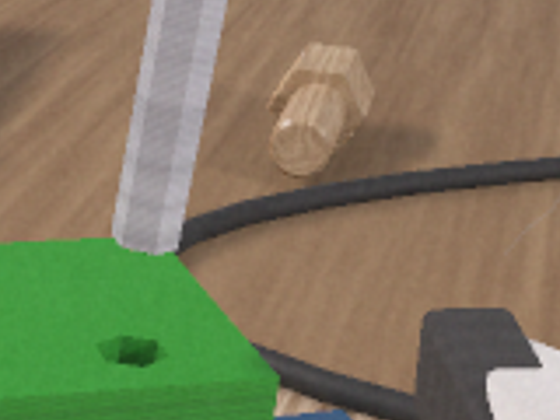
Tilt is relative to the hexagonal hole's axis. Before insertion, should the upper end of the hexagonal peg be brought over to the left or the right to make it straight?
left

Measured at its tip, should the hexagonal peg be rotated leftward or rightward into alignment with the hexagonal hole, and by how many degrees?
Rightward, 6°
